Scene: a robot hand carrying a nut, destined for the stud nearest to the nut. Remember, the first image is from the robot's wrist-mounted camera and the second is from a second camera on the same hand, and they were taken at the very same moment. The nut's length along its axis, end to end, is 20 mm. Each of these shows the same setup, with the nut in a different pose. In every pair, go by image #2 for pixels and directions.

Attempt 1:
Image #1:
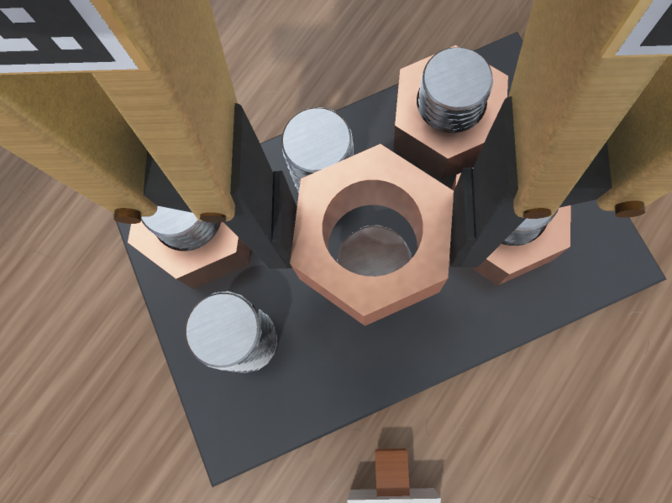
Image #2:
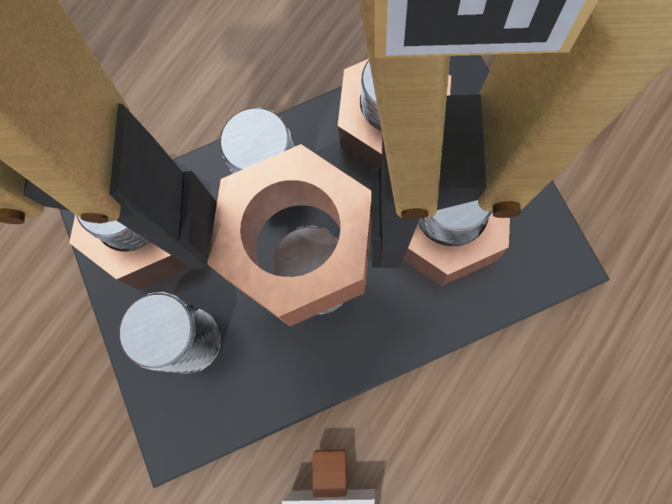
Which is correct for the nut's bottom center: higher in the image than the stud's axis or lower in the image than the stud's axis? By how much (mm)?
0 mm
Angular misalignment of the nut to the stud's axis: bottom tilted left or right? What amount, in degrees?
0°
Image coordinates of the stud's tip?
[308, 261]

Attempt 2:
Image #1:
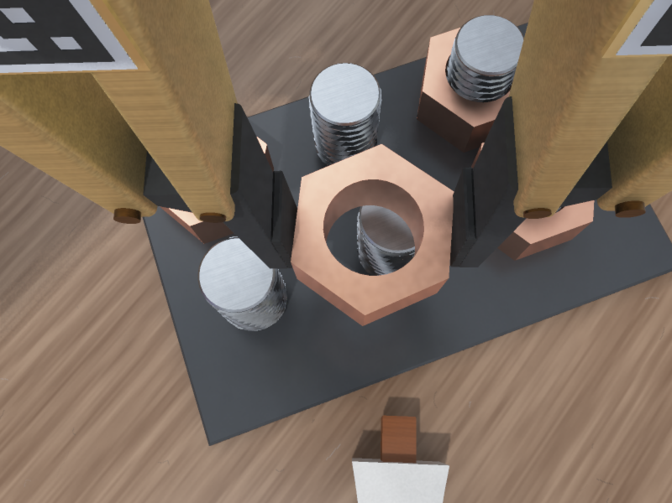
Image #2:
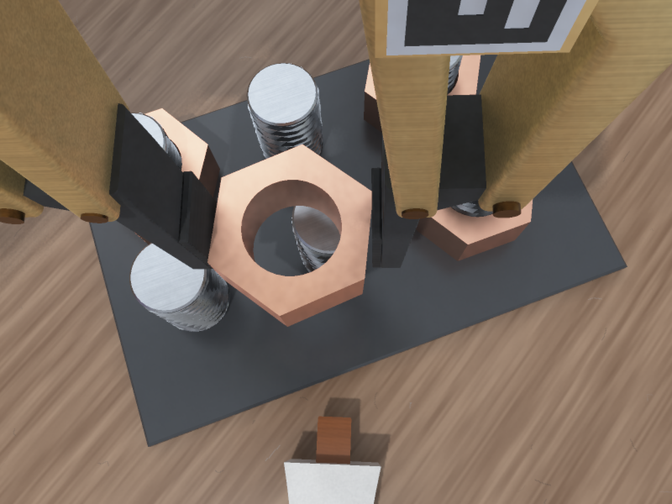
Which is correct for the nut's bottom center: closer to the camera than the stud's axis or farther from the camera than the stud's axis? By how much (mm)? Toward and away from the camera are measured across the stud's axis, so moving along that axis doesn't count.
11 mm closer
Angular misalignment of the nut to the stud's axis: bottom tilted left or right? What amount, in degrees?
0°
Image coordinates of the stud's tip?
[329, 216]
